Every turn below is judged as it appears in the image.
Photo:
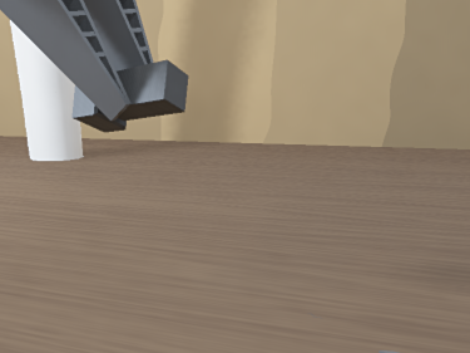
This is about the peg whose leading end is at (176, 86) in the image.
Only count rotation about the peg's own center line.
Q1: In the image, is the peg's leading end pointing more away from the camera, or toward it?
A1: Toward
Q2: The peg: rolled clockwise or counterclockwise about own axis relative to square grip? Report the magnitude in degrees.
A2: 28 degrees clockwise
